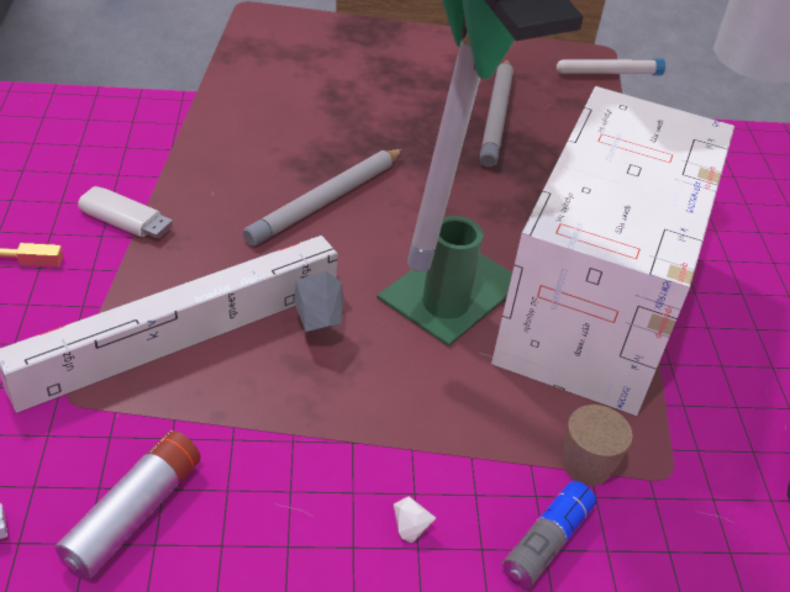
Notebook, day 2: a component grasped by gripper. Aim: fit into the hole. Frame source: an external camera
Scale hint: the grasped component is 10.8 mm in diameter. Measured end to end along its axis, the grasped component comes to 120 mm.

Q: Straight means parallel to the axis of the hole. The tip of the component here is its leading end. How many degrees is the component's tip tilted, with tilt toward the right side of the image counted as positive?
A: -5.1°
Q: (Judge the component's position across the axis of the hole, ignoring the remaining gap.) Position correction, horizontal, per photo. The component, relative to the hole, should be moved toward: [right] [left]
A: Right
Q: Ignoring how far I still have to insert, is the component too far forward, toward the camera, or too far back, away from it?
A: It's too far forward.
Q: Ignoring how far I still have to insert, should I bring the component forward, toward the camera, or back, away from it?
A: I should bring it back.
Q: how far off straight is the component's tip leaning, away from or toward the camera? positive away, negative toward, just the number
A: -9.9°
